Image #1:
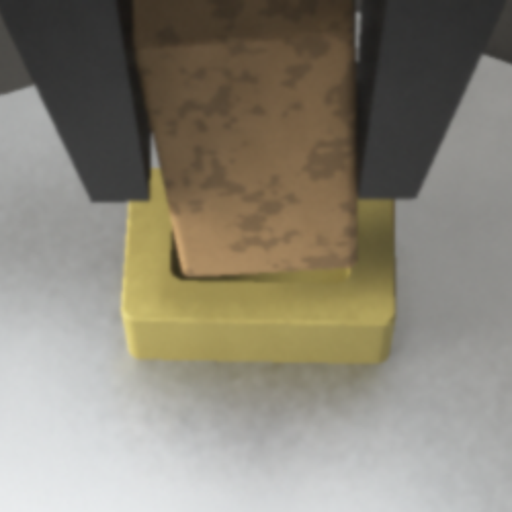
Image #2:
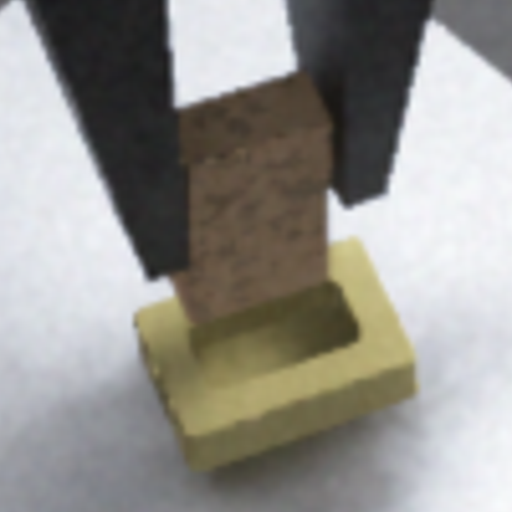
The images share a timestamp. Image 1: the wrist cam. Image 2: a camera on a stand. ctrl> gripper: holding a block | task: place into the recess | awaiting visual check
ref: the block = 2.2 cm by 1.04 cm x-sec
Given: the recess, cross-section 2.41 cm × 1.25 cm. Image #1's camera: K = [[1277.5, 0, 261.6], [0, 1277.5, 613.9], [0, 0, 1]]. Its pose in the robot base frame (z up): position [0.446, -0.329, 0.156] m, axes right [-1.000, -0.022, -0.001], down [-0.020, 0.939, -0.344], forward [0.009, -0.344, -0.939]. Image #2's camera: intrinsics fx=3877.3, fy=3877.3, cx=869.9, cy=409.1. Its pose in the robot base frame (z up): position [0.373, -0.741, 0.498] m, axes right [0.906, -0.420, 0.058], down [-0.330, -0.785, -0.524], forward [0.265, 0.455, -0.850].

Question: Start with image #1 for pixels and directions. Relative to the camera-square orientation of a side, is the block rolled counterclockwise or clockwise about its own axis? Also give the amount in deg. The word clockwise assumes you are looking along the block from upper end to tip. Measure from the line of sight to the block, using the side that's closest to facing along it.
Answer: 5° clockwise
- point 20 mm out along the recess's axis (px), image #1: (260, 139)
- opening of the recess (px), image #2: (274, 334)
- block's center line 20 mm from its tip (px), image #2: (247, 195)
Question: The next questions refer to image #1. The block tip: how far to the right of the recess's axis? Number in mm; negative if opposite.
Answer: 1
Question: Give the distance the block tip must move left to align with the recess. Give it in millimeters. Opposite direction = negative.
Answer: 1
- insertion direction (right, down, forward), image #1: [0.00, 0.34, 0.94]
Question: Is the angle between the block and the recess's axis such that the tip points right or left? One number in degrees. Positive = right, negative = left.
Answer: 4
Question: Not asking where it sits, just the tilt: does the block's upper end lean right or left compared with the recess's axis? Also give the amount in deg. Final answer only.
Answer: 4° left
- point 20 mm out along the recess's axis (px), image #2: (264, 258)
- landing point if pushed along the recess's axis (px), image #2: (253, 308)
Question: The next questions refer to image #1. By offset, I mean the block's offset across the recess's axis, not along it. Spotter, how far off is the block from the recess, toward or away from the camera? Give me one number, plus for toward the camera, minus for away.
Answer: +6 mm
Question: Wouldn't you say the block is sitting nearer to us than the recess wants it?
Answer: Yes
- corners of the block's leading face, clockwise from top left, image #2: (164, 273), (305, 227), (332, 280), (190, 327)
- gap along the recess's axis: 8 mm
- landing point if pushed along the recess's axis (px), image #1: (269, 277)
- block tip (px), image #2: (248, 276)
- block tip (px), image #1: (269, 238)
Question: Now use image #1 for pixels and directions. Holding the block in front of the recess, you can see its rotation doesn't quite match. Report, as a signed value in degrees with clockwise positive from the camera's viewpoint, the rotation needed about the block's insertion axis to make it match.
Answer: +2 degrees
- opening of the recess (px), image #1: (260, 242)
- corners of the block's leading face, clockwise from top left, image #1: (183, 209), (355, 199), (358, 268), (182, 278)
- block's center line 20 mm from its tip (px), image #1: (257, 128)
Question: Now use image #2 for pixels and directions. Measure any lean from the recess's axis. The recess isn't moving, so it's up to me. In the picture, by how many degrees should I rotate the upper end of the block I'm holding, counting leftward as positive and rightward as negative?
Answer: 4°
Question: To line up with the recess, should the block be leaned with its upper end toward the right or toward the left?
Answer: Its upper end should be leaned toward the left.
